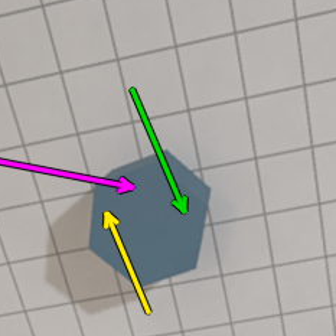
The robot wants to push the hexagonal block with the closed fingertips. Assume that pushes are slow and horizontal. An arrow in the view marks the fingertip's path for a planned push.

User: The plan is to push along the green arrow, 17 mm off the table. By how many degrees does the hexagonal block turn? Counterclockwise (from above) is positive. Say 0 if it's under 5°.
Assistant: -24
